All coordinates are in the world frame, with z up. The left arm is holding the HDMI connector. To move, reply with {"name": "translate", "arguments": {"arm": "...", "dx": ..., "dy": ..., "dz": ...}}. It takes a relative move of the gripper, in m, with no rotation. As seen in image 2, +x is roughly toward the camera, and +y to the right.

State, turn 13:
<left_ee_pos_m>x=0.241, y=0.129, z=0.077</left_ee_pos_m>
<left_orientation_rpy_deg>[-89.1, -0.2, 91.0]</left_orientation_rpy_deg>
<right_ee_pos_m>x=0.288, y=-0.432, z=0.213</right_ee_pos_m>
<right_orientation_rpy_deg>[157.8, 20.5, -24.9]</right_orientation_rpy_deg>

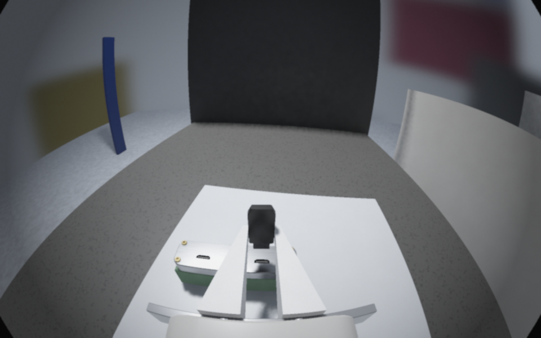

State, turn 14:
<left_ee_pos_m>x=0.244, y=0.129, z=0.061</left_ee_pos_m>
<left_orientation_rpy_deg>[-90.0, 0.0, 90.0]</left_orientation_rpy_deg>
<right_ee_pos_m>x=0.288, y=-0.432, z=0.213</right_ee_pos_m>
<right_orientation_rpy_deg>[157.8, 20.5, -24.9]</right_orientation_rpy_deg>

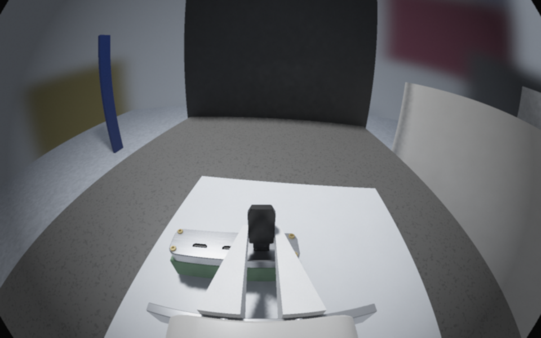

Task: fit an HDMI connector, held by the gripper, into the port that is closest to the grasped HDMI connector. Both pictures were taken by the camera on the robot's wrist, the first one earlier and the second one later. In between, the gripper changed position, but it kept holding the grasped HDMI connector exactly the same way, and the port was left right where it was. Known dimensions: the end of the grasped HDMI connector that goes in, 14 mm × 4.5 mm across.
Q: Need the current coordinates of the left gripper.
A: x=0.244, y=0.129, z=0.061
